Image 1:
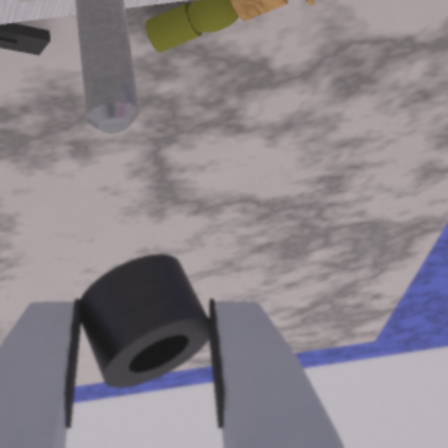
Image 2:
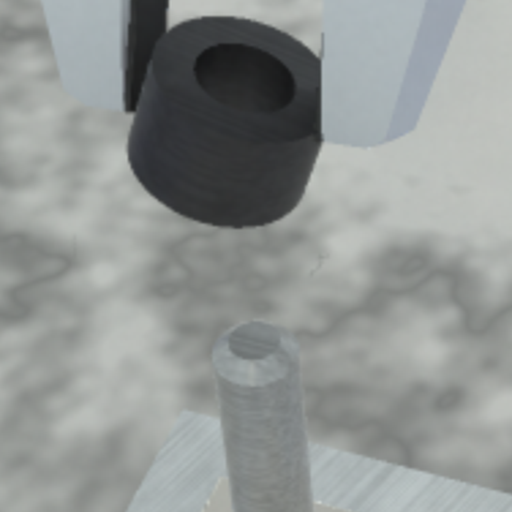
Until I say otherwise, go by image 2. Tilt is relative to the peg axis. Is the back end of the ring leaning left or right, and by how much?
Right, 19°

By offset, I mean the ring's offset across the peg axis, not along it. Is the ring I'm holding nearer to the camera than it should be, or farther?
It's nearer than it should be.

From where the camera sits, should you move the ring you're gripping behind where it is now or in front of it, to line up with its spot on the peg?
Behind

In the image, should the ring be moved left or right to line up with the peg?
Right

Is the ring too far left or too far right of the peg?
left
